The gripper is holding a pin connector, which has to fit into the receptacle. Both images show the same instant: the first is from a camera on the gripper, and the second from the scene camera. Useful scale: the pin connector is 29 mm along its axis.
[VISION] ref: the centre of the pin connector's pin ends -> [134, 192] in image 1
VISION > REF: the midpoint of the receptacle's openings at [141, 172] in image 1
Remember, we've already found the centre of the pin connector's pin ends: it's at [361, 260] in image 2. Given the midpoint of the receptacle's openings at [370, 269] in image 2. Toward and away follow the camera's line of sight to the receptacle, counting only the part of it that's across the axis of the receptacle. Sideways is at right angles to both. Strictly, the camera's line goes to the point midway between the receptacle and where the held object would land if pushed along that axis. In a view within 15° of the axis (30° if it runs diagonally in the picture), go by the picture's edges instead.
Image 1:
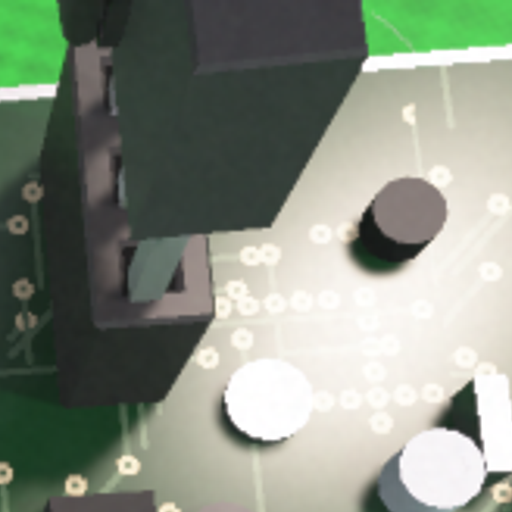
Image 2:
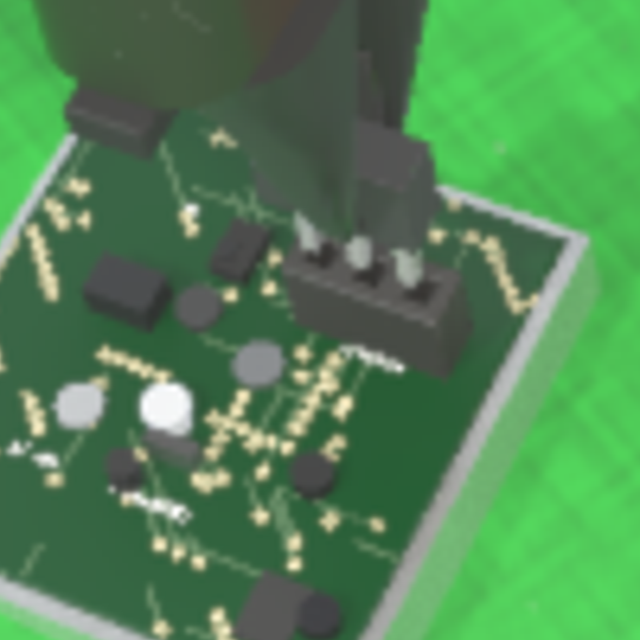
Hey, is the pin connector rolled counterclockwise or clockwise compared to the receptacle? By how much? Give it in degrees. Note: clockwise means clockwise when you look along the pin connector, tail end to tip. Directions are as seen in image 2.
0°
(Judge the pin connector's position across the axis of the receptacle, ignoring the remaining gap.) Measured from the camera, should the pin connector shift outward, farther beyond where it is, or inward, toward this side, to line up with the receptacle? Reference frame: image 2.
Inward
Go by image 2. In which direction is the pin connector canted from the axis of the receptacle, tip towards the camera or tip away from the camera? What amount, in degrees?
1° towards
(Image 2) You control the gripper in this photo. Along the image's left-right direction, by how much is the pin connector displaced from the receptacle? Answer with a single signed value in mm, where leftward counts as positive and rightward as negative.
+1.0 mm
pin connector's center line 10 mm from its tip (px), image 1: [165, 104]
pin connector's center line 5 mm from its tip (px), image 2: [357, 240]
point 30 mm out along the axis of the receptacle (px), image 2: [343, 148]
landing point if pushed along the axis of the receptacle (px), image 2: [361, 261]
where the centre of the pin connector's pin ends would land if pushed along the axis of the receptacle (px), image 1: [133, 194]
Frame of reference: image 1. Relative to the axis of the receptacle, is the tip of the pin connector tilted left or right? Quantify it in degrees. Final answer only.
1° right
